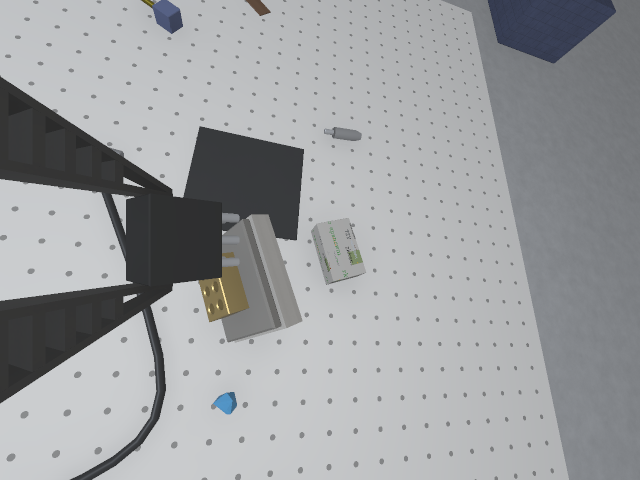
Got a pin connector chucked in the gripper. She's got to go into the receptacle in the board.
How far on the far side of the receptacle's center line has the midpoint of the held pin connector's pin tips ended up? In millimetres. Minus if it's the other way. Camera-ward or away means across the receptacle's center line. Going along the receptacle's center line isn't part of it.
-24.4
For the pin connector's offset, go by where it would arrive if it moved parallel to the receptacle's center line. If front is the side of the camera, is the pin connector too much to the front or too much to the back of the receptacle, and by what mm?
Too much to the front, 24.4 mm.
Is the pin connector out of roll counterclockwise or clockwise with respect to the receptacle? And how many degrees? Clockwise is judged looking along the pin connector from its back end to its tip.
Clockwise, 22°
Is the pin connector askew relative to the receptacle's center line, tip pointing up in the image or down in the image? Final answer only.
Down
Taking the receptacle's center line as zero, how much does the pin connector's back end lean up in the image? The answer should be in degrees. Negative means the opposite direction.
3
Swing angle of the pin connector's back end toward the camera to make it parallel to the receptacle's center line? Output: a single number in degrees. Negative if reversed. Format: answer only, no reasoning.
-3
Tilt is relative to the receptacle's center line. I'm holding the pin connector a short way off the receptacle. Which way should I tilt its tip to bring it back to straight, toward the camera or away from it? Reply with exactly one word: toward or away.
toward
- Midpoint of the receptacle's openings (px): (210, 289)
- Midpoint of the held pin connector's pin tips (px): (230, 239)
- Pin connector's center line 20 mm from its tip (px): (176, 239)
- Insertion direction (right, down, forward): [0.63, -0.07, 0.77]
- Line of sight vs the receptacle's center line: 63°
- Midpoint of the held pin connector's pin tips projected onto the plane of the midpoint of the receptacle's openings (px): (235, 239)
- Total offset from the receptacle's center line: 30.7 mm
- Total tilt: 5°
